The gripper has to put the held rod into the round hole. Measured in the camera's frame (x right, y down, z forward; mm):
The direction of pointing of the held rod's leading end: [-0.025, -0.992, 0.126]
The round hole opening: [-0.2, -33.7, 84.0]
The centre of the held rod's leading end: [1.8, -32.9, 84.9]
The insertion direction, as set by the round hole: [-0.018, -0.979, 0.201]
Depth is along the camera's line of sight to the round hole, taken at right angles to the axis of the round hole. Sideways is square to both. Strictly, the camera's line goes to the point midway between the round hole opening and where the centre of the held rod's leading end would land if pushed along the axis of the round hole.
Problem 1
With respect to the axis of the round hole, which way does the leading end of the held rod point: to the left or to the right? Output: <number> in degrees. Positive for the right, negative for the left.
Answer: 0
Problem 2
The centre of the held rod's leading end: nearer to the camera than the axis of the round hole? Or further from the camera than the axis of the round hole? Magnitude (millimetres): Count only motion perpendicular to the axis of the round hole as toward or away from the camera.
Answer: Further, 1.1 mm
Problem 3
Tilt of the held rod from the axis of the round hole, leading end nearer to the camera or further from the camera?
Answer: Nearer
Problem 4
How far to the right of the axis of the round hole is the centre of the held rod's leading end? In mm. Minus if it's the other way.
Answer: +1.9
